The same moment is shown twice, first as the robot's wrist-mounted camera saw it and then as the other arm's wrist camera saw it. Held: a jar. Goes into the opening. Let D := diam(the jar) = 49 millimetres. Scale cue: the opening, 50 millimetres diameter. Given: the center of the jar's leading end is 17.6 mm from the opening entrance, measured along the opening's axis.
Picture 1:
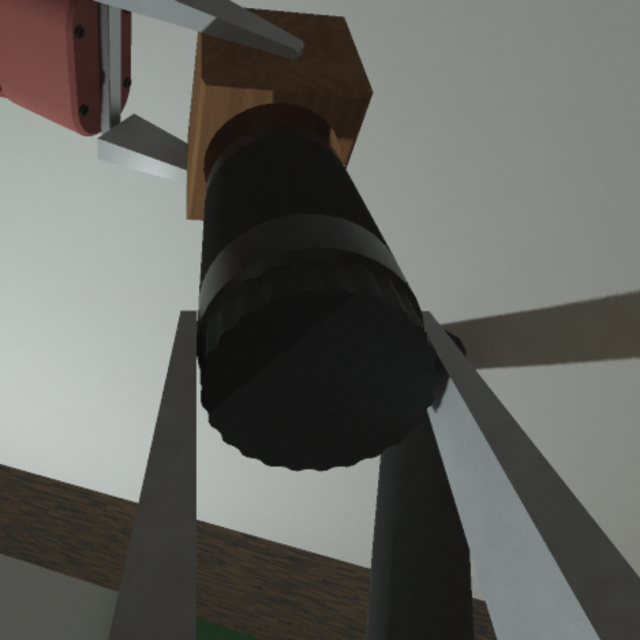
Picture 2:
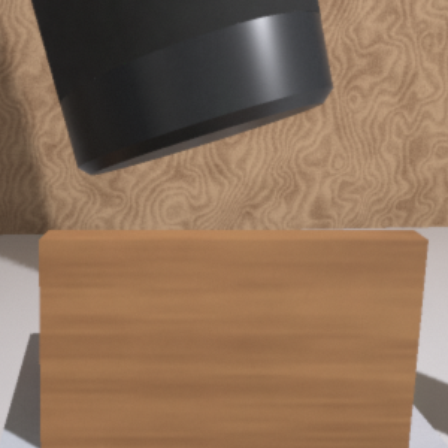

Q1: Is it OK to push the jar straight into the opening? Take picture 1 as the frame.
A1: No. Tilt the jar's rear end 17° farther from the camera, pivoting on its leading end. Then guide it straight in.
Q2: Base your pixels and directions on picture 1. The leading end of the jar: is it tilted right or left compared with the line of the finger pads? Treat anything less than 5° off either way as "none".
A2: none
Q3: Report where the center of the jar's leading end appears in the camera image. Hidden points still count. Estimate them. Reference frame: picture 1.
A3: (274, 194)
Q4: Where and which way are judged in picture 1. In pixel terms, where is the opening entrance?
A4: (270, 166)
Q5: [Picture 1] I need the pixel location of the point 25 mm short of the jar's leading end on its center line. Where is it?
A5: (281, 223)
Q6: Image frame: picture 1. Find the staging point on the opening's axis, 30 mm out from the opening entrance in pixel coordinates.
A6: (278, 218)
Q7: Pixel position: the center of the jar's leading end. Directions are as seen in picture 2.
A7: (201, 141)
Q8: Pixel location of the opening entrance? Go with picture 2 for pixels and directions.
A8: (199, 233)
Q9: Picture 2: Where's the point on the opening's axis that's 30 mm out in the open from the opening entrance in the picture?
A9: (205, 73)
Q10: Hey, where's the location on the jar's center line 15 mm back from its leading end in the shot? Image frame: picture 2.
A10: (182, 61)
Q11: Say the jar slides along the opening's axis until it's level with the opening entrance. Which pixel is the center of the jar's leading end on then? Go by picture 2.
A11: (198, 233)
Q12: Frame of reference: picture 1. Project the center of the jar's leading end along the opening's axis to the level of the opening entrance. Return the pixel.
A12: (270, 165)
